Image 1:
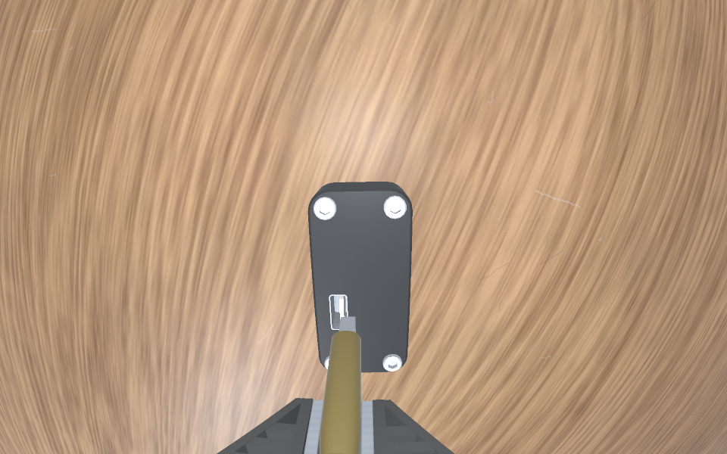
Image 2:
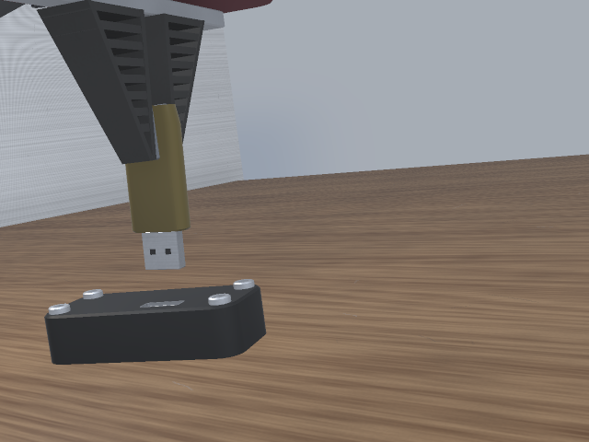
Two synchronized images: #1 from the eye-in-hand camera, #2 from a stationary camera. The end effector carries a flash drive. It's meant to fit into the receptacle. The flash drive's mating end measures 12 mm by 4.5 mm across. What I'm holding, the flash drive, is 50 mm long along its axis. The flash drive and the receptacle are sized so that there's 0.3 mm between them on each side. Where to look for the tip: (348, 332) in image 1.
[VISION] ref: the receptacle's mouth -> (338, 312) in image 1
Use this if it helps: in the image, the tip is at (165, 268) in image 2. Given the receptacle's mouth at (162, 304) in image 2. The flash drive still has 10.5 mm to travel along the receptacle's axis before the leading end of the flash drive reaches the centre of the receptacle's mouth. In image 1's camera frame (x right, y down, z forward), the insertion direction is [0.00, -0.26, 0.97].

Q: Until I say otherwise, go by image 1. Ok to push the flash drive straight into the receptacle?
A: Not yet. Swing the flash drive's tail end 3° toward the viewer, pivoting on its tip. Move the flash drive 3.6 mm to the left and 0.7 mm toward the viewer. Then slide it straight in.

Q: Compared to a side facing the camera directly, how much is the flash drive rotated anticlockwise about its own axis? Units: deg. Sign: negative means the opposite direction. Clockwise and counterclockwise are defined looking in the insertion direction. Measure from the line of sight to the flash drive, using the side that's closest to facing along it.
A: 4
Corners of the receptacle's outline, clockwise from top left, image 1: (330, 295), (346, 295), (347, 328), (332, 328)
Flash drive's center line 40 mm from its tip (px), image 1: (342, 436)
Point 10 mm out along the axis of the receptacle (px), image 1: (336, 328)
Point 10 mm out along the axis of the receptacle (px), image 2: (157, 272)
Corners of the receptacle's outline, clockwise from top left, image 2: (140, 307), (147, 303), (184, 300), (177, 305)
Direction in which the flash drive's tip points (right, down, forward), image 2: [0.08, 0.99, 0.13]
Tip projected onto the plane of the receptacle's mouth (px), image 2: (170, 301)
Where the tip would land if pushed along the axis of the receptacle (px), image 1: (349, 315)
